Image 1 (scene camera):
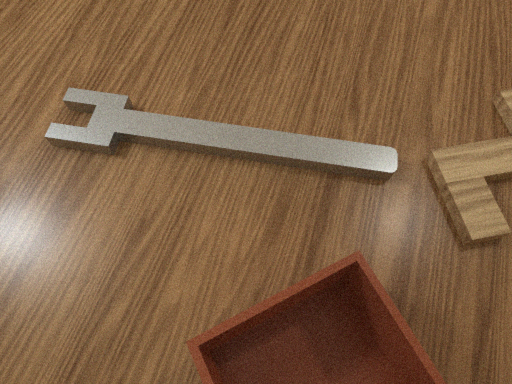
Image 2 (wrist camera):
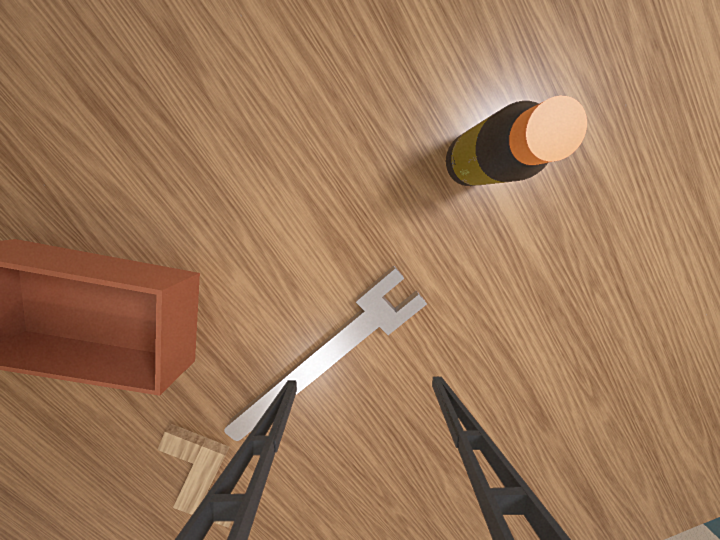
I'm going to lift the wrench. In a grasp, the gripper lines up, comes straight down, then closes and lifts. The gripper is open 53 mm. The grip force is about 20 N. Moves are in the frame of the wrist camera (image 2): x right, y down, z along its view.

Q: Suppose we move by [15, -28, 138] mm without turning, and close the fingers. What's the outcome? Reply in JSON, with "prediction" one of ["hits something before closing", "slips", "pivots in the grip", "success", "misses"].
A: {"prediction": "pivots in the grip"}

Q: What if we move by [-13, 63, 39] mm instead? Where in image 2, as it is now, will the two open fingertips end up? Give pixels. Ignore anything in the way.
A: [288, 473] and [388, 471]

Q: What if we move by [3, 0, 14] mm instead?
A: [310, 371] and [430, 368]
